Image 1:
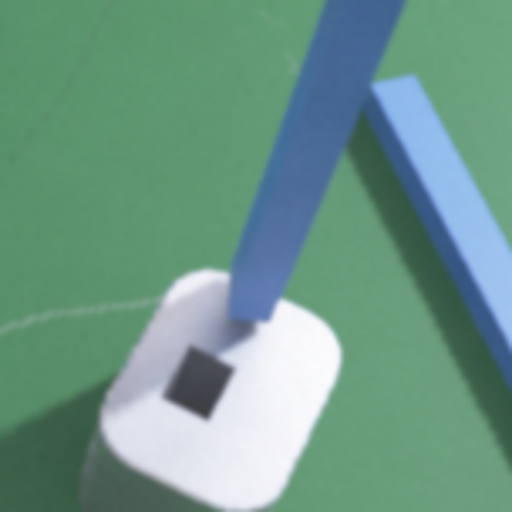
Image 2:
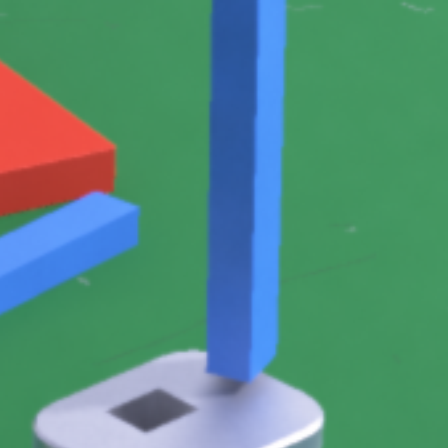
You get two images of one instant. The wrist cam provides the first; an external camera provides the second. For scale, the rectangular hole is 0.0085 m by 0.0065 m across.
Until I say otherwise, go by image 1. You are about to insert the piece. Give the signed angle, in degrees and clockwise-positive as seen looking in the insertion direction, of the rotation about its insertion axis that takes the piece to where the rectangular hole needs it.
+21°

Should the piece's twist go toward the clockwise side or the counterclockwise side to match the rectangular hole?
clockwise

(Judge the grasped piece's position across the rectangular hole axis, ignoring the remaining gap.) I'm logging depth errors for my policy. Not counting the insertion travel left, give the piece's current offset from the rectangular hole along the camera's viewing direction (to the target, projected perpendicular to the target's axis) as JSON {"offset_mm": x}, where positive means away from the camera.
{"offset_mm": 13.5}

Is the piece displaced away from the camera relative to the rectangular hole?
Yes

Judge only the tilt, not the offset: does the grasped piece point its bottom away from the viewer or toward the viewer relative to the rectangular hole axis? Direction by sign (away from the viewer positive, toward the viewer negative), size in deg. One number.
2

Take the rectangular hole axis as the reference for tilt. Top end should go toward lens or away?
away
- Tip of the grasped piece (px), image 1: [250, 294]
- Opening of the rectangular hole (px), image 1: [199, 382]
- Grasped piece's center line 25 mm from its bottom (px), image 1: [292, 185]
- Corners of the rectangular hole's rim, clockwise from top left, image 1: [189, 343], [237, 367], [208, 422], [159, 398]
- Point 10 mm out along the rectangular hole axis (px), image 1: [215, 341]
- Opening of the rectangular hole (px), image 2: [152, 410]
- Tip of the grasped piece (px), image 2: [241, 363]
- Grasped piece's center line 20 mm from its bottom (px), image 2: [244, 203]
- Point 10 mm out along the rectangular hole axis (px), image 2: [156, 329]
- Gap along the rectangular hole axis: 0.0014 m
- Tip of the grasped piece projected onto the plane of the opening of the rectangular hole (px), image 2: [240, 374]
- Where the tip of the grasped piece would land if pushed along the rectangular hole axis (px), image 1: [247, 300]

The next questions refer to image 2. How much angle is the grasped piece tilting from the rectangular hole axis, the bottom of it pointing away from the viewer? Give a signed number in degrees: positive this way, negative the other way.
1
